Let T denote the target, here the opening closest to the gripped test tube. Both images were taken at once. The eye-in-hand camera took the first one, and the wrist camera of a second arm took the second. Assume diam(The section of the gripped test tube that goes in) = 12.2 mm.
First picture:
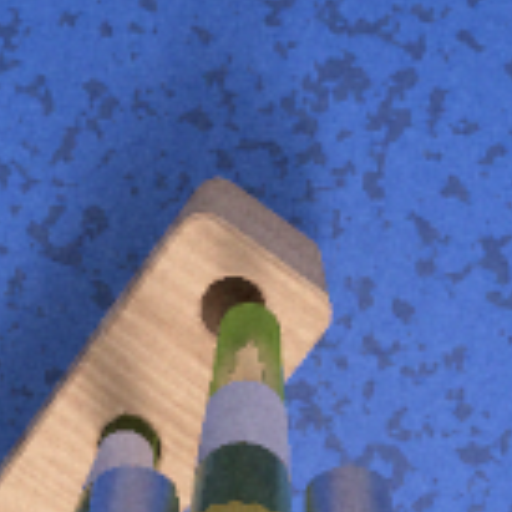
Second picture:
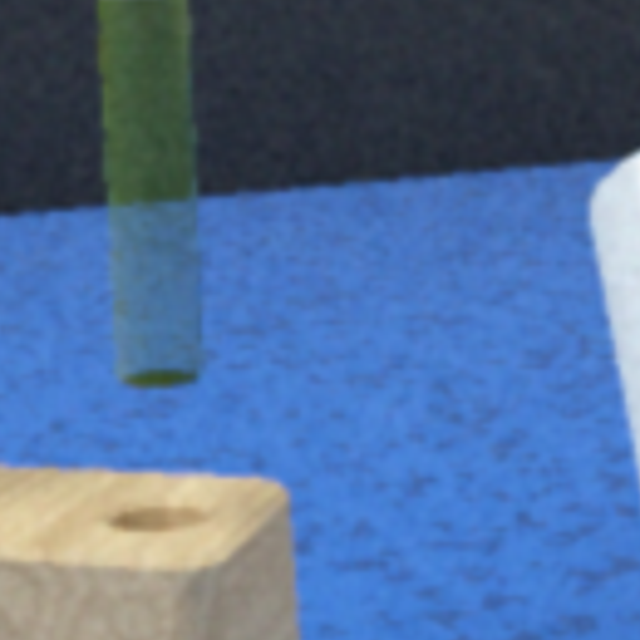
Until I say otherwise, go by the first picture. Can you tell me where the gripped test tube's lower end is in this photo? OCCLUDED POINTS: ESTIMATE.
(249, 332)
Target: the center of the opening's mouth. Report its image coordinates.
(232, 310)
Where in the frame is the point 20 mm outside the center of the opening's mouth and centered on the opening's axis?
(228, 335)
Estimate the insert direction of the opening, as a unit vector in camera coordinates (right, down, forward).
[0.00, -0.27, 0.96]
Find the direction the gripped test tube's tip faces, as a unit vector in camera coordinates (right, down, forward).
[-0.01, -0.24, 0.97]
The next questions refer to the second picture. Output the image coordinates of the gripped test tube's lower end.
(160, 379)
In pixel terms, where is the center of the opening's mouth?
(159, 513)
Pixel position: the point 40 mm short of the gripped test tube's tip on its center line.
(147, 87)
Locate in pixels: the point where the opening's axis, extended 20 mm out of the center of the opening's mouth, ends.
(149, 370)
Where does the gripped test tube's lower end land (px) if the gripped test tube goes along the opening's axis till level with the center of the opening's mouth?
(170, 521)
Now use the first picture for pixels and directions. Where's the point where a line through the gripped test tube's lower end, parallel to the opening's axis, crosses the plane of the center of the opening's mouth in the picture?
(252, 307)
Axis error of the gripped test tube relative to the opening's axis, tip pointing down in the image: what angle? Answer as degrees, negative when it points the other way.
+1
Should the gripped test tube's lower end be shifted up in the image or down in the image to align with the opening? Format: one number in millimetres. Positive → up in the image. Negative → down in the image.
-0.5
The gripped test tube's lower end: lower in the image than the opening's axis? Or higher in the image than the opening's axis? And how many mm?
Higher, 0.5 mm
